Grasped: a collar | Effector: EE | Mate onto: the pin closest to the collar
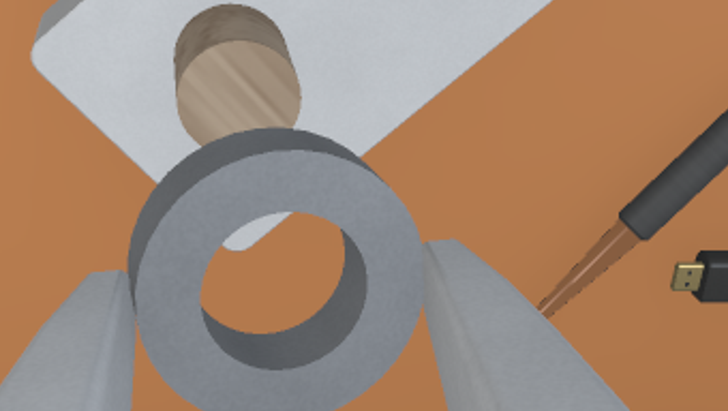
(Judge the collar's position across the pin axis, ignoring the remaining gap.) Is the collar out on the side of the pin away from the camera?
Yes
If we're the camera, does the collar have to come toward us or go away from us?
toward us
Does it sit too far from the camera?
Yes.
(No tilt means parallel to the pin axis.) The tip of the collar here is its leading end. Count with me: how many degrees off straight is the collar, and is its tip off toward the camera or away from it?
6 degrees, away from the camera.
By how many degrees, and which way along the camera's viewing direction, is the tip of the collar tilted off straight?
6° away from the camera
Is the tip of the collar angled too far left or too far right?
Too far left
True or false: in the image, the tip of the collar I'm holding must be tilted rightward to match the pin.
True
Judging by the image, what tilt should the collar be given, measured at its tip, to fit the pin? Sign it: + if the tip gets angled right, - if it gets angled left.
7°
